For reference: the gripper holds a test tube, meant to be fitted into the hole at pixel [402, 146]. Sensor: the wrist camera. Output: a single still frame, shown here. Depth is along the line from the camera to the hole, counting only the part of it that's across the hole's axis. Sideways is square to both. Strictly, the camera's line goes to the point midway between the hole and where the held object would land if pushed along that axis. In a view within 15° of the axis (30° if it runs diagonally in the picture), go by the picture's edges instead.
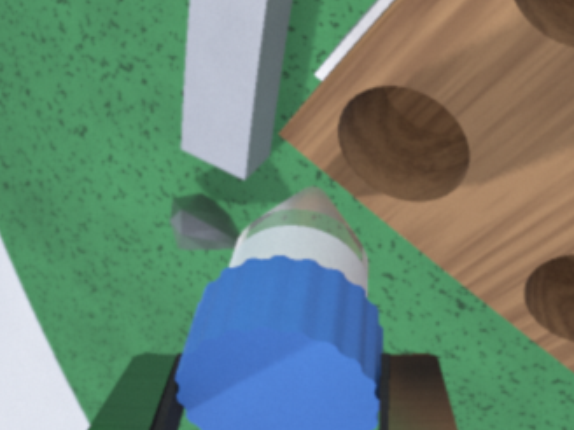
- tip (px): (313, 199)
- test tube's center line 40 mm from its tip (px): (283, 361)
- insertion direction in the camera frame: [0.28, -0.57, 0.78]
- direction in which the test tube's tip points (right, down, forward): [-0.04, -0.50, 0.87]
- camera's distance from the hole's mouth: 12.4 cm
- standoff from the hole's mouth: 2 mm
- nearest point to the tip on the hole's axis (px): (398, 153)
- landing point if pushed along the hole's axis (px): (317, 192)
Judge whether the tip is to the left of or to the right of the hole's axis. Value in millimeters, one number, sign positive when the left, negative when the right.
8
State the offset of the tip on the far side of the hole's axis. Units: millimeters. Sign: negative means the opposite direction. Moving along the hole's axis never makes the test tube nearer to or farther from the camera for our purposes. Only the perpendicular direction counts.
19
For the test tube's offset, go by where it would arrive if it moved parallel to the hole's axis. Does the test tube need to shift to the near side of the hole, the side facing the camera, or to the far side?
near
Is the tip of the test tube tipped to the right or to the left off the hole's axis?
left
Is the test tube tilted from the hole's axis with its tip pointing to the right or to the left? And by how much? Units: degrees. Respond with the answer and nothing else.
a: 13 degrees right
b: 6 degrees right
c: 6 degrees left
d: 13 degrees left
d
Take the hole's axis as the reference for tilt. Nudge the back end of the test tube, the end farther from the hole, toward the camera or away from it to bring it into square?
Away from it
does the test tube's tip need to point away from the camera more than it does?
no
